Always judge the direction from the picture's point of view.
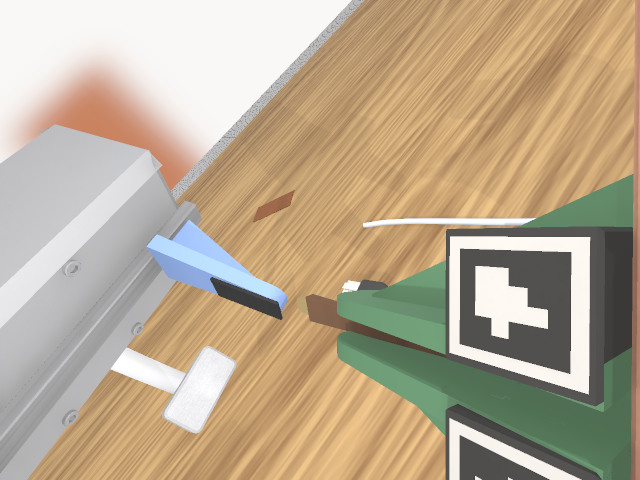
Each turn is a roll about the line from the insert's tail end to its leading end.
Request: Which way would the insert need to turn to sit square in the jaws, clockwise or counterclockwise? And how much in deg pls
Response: Clockwise, 12 degrees
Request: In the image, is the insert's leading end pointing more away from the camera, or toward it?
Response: Away
